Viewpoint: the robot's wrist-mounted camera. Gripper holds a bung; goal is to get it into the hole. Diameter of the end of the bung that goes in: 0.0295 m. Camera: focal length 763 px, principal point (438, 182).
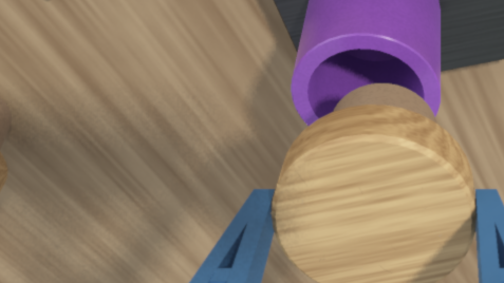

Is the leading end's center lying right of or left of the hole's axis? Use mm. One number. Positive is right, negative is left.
5.1
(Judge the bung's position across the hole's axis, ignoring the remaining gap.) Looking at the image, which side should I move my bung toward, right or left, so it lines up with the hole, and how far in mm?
Left, 5.1 mm
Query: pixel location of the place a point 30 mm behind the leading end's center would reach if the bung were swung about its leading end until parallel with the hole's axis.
(376, 225)
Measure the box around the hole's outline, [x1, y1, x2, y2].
[307, 49, 423, 139]
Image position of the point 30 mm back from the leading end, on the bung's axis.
(376, 204)
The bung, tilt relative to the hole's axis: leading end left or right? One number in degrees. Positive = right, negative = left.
1
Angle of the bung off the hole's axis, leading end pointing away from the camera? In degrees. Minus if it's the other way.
11
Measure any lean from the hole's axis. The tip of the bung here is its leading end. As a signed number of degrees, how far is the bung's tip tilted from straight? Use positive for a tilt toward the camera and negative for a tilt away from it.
-11°
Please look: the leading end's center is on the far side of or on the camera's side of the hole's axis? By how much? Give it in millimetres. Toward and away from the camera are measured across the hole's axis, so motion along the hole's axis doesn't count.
camera's side, 4.2 mm
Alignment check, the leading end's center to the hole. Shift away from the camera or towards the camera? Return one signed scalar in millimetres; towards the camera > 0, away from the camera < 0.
-4.2
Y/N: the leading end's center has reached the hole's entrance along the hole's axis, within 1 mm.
no
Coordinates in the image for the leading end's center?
(383, 131)
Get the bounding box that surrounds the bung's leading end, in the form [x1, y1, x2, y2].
[329, 83, 437, 176]
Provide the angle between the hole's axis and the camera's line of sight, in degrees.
39°
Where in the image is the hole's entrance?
(366, 96)
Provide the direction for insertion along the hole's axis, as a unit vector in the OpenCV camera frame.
[0.00, -0.71, 0.70]
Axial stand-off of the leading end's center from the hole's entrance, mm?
17.7 mm
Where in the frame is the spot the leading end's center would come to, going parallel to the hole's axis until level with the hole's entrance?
(387, 86)
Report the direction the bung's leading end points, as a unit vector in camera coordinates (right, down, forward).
[-0.01, -0.56, 0.83]
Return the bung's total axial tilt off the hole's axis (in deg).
11°
